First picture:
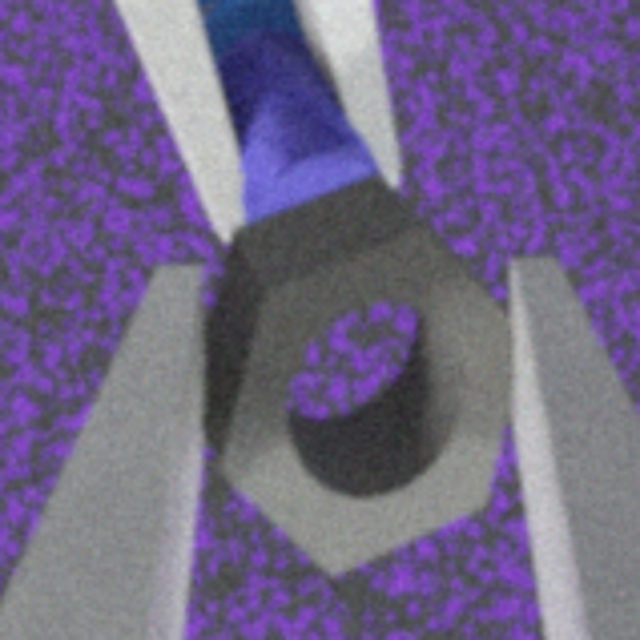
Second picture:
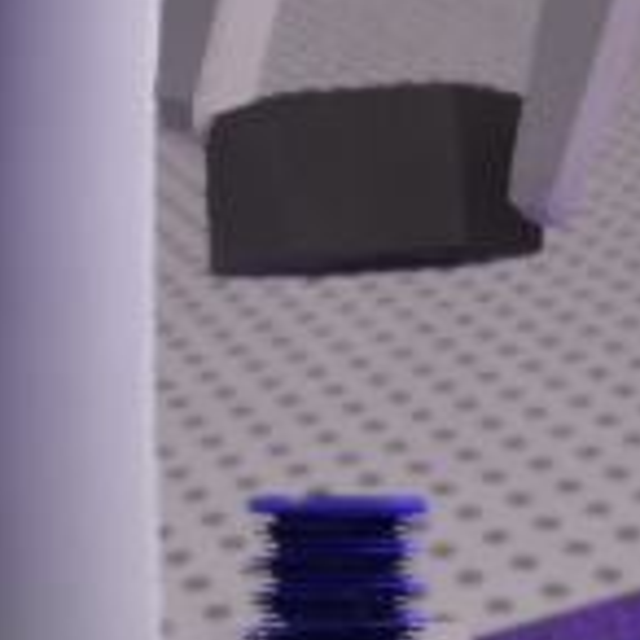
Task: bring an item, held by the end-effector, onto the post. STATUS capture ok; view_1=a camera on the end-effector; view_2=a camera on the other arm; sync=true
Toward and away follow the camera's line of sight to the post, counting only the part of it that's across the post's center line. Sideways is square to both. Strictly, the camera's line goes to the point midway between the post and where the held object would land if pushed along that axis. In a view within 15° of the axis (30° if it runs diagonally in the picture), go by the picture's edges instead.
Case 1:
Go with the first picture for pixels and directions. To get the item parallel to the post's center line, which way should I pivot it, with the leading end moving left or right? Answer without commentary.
Right

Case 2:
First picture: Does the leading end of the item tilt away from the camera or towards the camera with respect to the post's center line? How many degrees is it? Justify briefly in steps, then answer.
If it were straight, the item would be seen about 32° from end-on
It's seen about 30° from end-on
Its rear end leans 32 - 30 = 2° towards the camera, so its leading end points away from the camera
So: 2 degrees away
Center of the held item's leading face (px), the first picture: x=334, y=326
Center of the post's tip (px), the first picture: x=328, y=227
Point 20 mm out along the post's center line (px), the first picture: x=409, y=406
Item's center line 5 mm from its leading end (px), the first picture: x=358, y=368
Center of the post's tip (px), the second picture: x=337, y=496
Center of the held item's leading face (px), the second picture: x=377, y=266
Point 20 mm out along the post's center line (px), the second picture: x=337, y=106
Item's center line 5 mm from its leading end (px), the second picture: x=370, y=171
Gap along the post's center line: 11.3 mm
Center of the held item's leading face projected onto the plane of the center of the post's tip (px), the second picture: x=378, y=496
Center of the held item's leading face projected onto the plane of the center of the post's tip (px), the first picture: x=295, y=232
